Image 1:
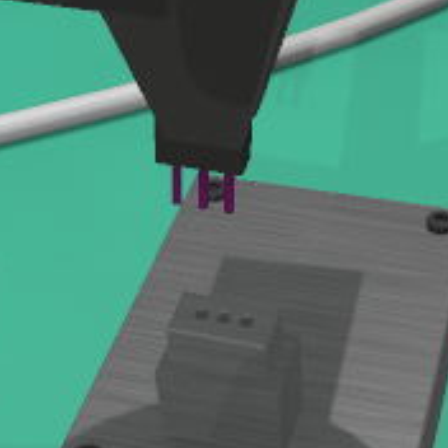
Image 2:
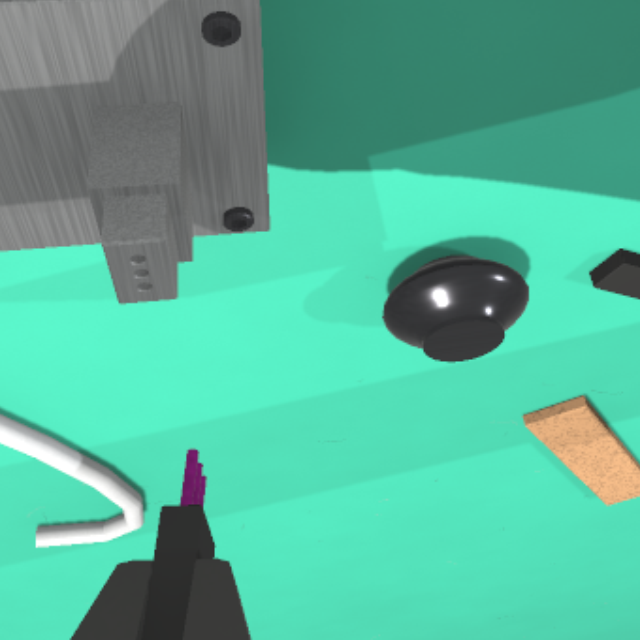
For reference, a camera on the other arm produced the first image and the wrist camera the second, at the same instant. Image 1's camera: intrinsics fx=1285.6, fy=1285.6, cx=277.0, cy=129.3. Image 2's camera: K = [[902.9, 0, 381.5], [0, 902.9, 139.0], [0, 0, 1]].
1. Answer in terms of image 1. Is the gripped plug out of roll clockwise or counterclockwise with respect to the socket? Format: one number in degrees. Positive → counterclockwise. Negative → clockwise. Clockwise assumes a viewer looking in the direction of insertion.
3

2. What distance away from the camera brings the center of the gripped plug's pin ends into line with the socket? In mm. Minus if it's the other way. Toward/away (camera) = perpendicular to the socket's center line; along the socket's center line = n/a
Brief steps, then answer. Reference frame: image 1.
Image 1: tip at (203, 206), socket at (223, 317)
Image 2: tip at (197, 464), socket at (141, 274)
Let g be the gap along the axis, d the offset away from image 1's camera, and s the offset to the right in image 1
s ≈ -1.2 mm
In image 1 it looks 14.6 mm out along the axis: 0.7 g + 0.71 d = 14.6
In image 2 it looks 7.3 mm across the axis (right is positive): -0.86 d - 0.5 s = 7.3
Solving: g = 28.8 mm, d = -7.8 mm
So: 7.8

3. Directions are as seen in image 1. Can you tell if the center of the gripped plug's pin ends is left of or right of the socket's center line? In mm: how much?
Left, 1.2 mm
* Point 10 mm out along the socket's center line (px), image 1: (218, 268)
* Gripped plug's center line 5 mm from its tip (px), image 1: (203, 174)
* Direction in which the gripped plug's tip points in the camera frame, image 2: [-0.02, -0.72, 0.70]
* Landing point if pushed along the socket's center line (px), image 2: (195, 262)
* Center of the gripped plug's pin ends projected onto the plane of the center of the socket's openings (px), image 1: (219, 356)

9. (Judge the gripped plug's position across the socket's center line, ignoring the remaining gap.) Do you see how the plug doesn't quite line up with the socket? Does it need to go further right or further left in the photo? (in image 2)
It needs to go further left.

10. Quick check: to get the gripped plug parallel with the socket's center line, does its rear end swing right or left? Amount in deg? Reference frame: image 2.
Right, 7°

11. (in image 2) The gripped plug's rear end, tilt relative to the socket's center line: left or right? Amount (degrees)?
Left, 7°
